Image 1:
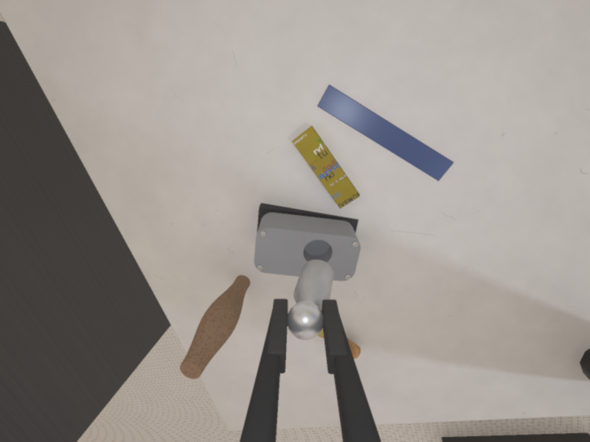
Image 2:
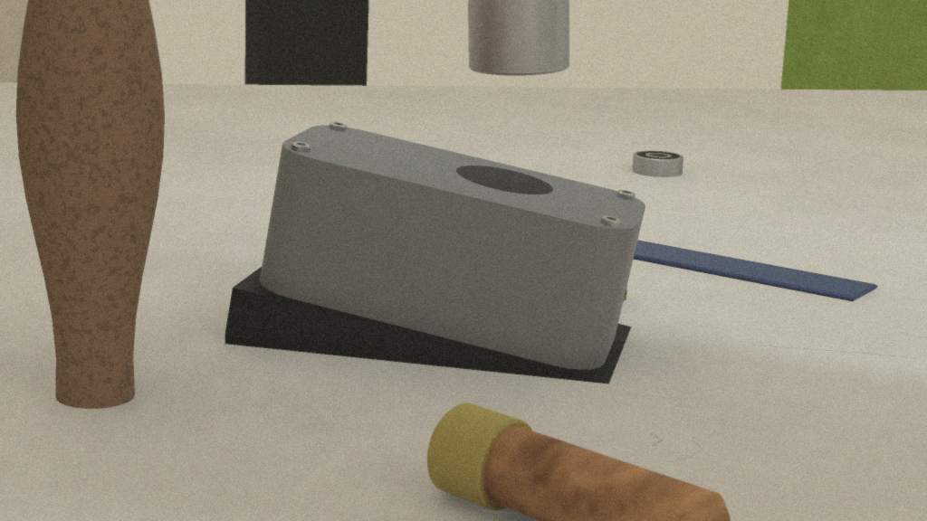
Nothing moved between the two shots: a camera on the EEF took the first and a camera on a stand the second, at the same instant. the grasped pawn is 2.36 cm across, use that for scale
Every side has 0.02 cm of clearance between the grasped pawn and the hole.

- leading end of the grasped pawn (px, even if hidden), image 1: (317, 273)
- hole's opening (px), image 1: (317, 252)
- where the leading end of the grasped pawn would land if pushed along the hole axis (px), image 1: (315, 254)
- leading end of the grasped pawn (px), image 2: (519, 68)
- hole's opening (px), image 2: (504, 179)
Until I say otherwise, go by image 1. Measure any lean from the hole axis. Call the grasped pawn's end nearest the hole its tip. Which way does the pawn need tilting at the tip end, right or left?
Left
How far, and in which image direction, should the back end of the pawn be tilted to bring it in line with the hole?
12° to the right
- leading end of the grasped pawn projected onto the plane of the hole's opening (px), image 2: (496, 179)
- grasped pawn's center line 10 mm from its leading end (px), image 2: (518, 25)
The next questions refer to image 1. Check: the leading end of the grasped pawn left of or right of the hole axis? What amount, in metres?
left, 0.0022 m
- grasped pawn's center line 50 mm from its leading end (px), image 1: (305, 321)
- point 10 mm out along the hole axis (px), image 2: (512, 139)
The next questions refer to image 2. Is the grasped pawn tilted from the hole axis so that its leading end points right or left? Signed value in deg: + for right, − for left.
12
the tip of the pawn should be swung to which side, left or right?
left
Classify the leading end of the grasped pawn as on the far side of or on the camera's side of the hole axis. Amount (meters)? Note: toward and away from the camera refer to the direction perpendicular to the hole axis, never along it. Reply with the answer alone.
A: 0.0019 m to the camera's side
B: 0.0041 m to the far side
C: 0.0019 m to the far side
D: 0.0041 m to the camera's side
A
